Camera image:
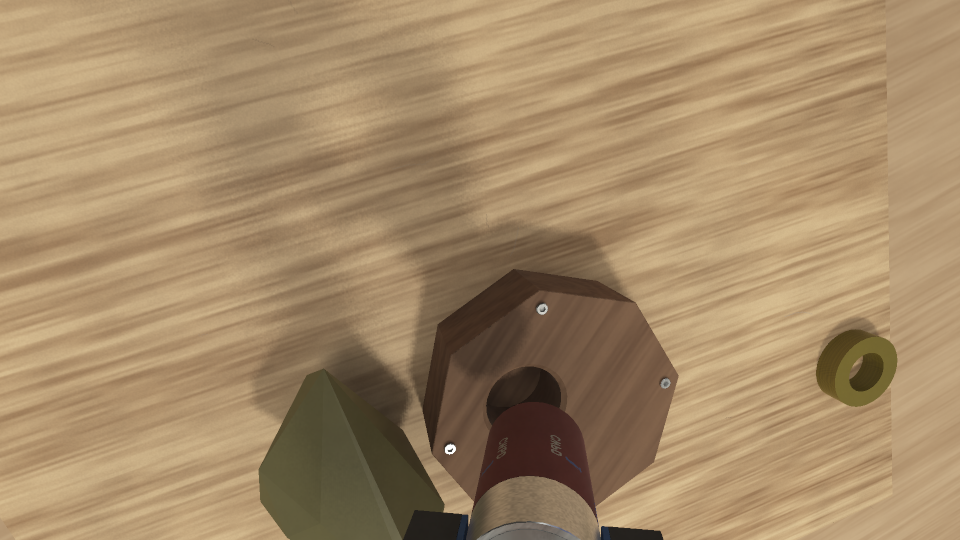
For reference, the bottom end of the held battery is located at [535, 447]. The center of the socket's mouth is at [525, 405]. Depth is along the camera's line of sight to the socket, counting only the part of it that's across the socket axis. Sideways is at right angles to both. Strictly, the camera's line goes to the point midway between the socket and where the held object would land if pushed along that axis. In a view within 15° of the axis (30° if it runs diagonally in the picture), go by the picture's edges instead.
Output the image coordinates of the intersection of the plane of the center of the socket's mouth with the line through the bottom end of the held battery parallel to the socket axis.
[504, 393]
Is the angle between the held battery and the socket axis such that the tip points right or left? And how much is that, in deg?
15.0 degrees right
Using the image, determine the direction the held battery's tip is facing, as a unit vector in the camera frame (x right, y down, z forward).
[0.12, -0.16, 0.98]
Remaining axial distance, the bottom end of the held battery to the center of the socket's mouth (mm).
38.8 mm
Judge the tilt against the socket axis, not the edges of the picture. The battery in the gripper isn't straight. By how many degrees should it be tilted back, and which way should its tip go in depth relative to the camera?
14.1°, tip toward the camera
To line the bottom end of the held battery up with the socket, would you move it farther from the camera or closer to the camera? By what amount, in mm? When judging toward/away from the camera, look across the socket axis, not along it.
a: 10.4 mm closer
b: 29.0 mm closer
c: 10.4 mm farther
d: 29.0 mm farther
c
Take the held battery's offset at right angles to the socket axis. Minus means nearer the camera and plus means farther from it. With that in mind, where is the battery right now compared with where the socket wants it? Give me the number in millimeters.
-10.4 mm
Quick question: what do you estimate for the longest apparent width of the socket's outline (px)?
79
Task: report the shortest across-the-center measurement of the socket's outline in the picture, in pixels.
68
